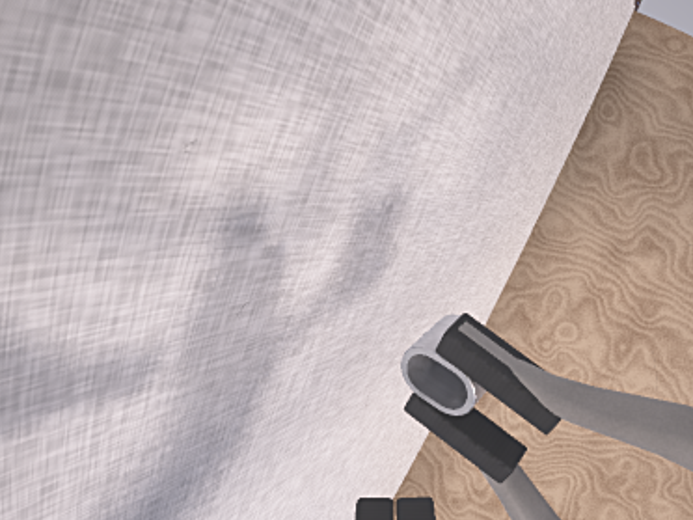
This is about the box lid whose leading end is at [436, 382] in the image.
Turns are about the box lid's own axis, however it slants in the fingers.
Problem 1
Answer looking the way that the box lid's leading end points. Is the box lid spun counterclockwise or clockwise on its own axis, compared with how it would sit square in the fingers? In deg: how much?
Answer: Clockwise, 7 degrees
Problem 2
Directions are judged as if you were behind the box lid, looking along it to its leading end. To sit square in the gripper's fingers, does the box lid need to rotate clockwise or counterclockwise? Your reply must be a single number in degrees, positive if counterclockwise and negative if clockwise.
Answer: +7
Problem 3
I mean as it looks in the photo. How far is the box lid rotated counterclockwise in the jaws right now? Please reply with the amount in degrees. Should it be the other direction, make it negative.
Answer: +7
